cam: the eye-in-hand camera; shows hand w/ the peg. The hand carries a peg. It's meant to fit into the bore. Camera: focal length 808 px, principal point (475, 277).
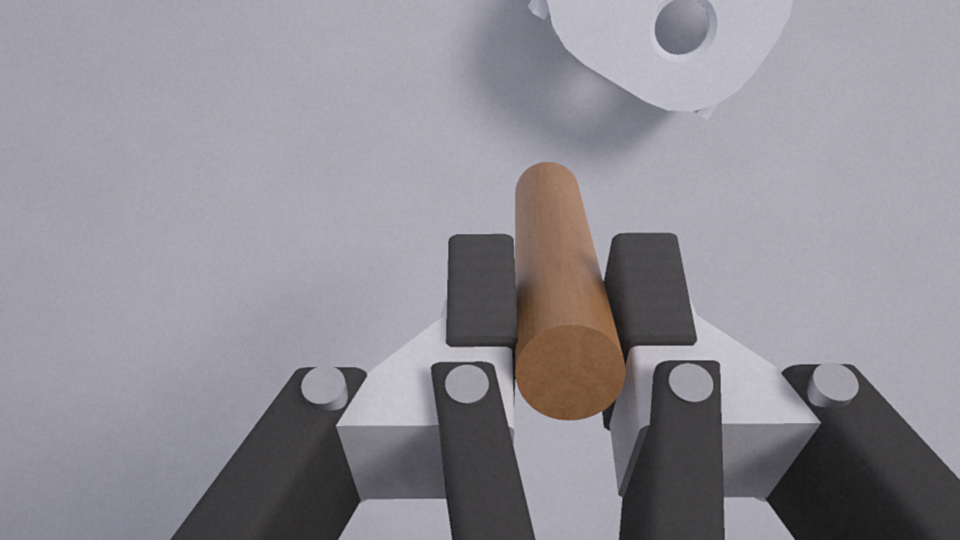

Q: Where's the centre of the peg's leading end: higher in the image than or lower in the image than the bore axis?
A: lower
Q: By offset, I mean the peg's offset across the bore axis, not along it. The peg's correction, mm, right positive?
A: 32.2 mm
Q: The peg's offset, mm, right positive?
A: -32.2 mm
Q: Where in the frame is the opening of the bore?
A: (683, 27)
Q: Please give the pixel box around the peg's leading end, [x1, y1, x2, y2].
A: [515, 162, 579, 223]
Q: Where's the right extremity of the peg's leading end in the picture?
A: (579, 193)
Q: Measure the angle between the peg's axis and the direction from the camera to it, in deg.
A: 17°
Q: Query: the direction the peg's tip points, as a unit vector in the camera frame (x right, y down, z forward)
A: [0.04, -0.39, 0.92]
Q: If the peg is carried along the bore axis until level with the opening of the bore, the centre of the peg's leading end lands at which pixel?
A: (533, 141)
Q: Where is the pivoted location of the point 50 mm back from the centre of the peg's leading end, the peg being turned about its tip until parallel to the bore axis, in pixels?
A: (577, 306)
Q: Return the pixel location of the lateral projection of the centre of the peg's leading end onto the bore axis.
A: (739, 51)
